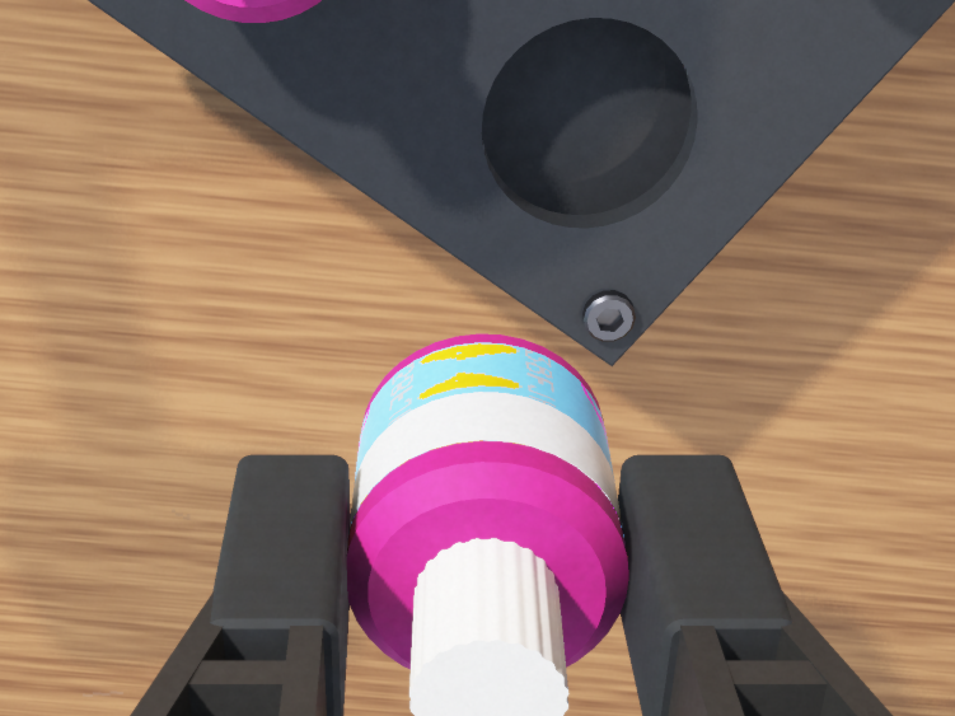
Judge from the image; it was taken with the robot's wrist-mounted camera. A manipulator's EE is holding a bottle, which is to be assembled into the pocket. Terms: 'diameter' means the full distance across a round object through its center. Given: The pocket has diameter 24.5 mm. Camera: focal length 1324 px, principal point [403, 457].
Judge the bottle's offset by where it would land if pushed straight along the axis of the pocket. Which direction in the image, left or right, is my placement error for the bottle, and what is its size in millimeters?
Left, 16 mm
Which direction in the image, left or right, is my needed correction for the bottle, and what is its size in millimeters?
Right, 16 mm
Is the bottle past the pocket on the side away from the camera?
Yes
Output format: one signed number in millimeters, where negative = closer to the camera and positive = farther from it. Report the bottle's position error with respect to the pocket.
14
